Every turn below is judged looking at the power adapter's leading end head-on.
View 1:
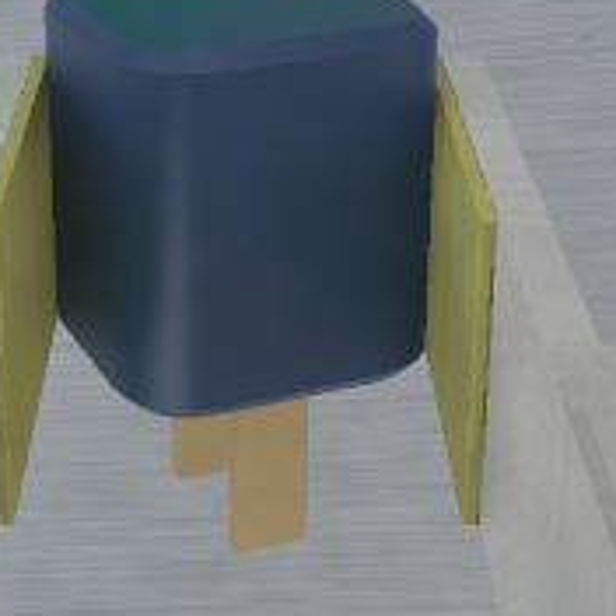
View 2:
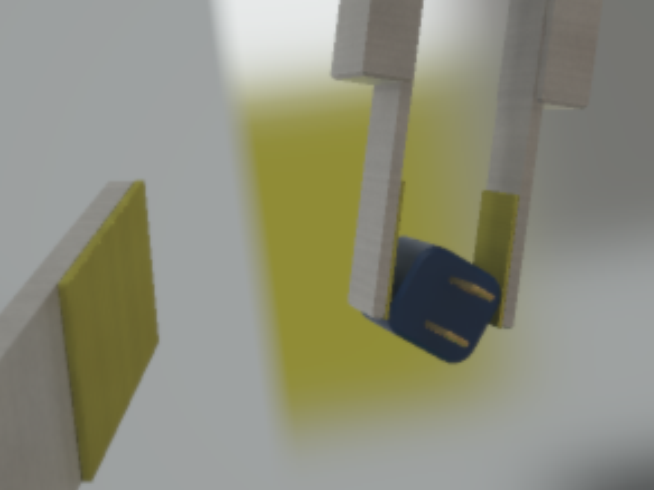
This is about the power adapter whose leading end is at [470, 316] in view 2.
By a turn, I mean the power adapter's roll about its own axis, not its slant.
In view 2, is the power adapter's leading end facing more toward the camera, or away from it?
Toward
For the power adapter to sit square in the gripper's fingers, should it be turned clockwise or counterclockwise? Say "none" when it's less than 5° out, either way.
Counterclockwise
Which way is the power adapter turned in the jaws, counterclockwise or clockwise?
Clockwise
